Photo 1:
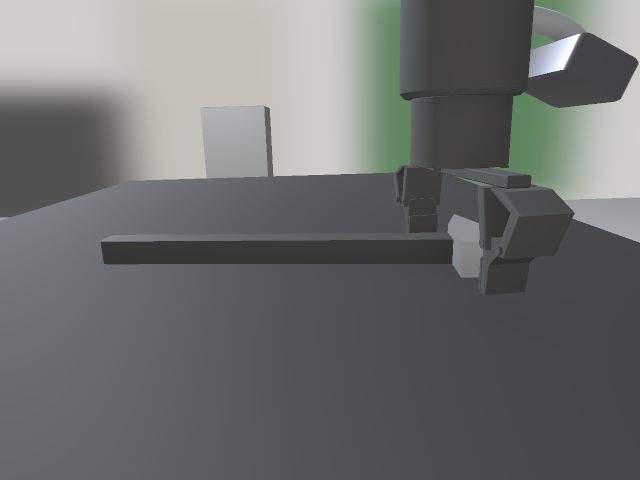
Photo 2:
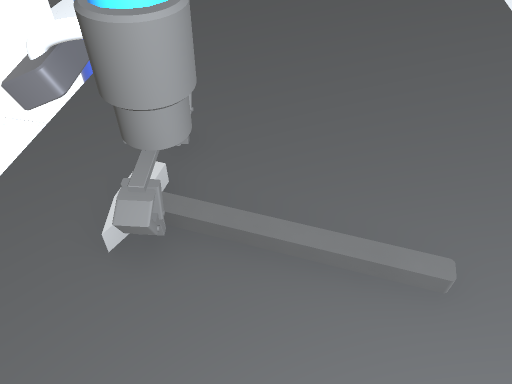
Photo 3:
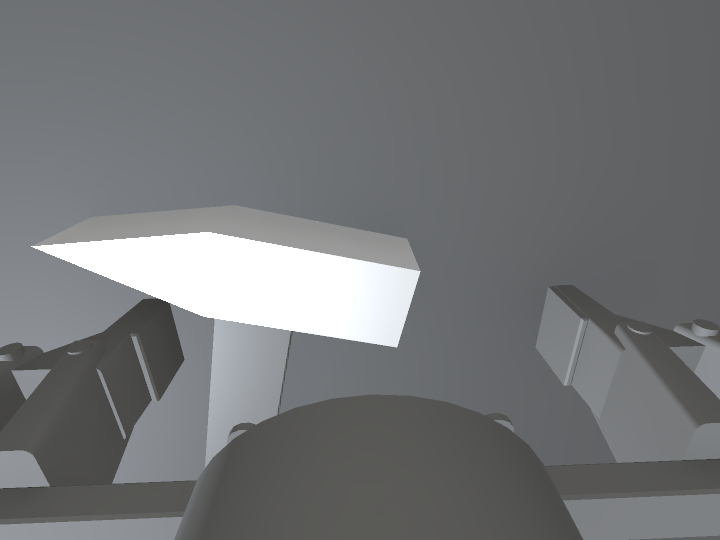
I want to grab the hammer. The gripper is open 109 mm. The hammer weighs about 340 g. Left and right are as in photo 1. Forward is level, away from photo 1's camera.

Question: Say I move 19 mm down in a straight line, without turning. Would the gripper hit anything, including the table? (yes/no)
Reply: yes
